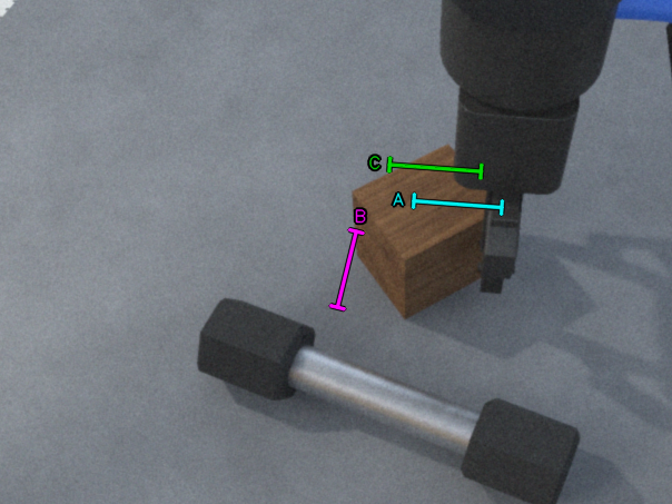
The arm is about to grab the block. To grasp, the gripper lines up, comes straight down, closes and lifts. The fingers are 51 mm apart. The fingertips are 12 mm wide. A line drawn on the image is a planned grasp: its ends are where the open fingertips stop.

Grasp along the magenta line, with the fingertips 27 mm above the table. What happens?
A finger hits the block on the way in.
